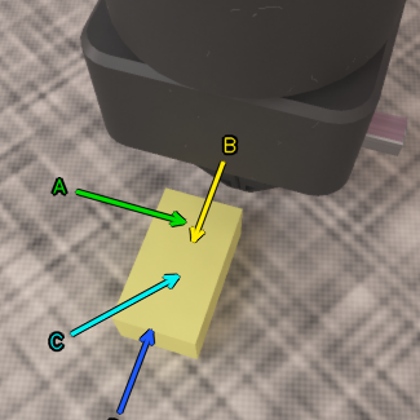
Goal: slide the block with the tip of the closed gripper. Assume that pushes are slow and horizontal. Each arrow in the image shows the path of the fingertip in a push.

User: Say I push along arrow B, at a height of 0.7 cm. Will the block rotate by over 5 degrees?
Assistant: No.

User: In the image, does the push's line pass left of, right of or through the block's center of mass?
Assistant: Through it

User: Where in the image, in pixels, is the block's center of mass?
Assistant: (181, 272)

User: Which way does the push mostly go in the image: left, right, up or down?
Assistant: down

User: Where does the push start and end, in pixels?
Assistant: From (223, 162) to (193, 240)
